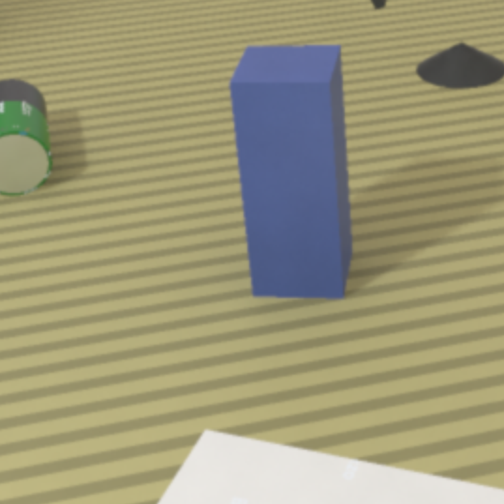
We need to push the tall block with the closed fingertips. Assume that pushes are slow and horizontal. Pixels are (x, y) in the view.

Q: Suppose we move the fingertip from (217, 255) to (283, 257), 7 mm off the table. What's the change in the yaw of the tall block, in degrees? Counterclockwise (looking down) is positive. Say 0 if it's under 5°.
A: 0
